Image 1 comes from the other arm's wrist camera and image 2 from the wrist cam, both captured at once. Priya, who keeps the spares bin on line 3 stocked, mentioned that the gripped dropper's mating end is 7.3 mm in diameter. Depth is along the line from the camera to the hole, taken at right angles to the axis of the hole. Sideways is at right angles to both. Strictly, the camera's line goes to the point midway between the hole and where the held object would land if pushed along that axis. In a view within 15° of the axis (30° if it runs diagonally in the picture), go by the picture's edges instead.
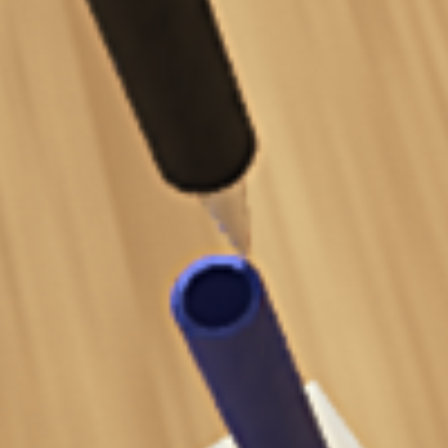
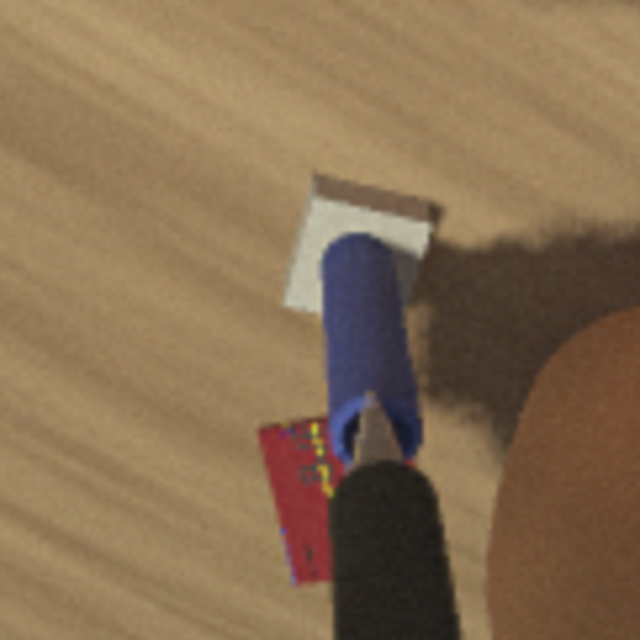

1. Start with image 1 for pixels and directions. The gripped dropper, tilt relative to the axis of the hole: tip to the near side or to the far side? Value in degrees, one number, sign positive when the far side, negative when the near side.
0.0
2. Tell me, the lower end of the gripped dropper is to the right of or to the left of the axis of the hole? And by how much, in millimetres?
right, 5 mm
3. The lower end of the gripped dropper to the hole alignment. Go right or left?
left
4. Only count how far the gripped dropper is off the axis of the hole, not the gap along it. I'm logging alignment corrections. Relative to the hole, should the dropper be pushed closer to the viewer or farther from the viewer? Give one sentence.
It should be pushed closer to the viewer.
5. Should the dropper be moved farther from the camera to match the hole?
No
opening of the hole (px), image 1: [217, 295]
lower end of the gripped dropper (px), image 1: [245, 250]
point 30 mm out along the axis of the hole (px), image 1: [159, 161]
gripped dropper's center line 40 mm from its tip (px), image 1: [171, 59]
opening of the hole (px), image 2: [377, 436]
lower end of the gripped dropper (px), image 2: [371, 397]
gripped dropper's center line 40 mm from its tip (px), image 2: [395, 615]
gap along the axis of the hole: 1 mm
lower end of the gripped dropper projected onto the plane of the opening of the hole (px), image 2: [370, 393]
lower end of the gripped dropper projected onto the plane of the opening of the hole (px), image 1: [247, 255]
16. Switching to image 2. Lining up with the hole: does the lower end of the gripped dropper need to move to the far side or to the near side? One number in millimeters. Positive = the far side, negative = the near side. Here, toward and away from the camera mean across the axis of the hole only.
+6
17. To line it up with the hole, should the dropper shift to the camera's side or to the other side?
the other side
